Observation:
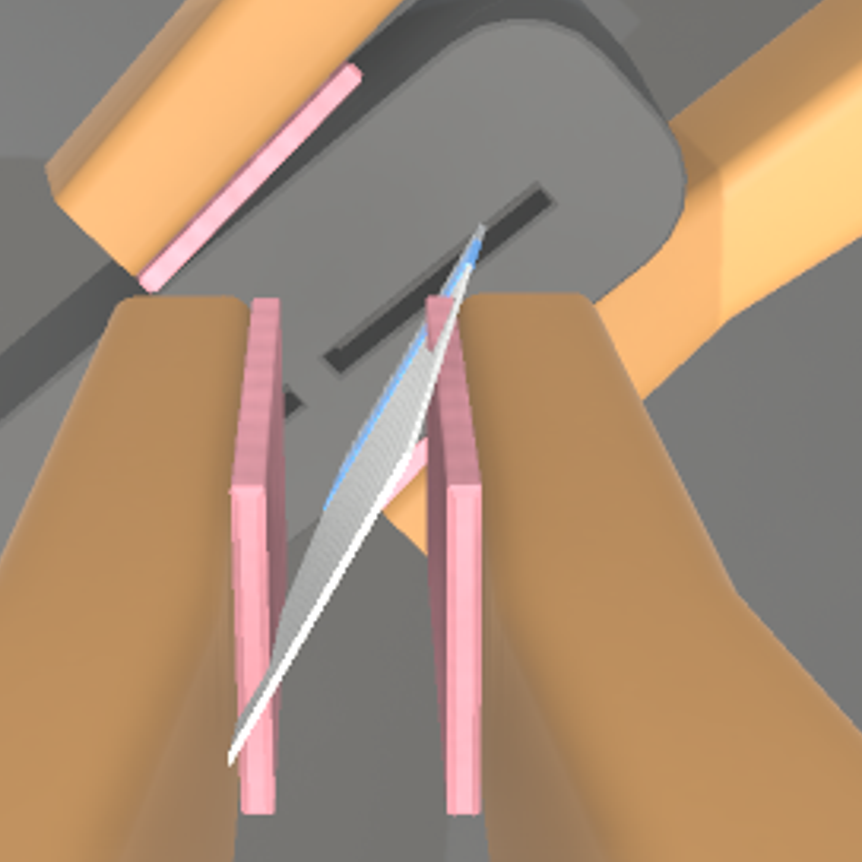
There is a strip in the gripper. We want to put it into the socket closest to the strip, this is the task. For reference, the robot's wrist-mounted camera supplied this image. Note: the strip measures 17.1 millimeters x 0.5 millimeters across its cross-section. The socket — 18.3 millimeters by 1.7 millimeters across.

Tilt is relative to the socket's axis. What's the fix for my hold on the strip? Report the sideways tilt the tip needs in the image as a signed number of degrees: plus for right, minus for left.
-7°

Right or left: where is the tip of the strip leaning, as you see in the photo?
right

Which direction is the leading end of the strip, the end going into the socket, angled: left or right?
right

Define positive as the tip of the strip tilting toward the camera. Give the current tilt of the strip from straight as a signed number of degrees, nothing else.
-10

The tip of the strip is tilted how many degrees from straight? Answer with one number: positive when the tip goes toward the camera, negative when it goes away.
-10°

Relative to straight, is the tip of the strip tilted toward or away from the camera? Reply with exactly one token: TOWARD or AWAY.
AWAY

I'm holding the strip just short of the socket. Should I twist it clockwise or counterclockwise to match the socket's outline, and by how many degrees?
Clockwise, 20 degrees.

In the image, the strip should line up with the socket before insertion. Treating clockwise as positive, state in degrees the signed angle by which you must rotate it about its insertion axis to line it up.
+20°

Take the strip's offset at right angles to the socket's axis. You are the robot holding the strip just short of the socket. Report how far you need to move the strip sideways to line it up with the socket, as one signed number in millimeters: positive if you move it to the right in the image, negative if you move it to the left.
+1.7 mm

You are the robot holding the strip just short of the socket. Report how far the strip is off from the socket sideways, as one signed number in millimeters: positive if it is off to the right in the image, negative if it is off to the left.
-1.7 mm

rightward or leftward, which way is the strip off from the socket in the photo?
leftward

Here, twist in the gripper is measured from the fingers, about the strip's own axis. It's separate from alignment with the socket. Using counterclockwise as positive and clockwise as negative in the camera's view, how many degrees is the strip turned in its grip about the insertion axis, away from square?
-30°

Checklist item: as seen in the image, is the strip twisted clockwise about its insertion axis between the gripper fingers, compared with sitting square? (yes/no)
Yes

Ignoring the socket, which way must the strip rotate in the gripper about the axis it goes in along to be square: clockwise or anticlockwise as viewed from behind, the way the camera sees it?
anticlockwise

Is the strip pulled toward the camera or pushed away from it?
pushed
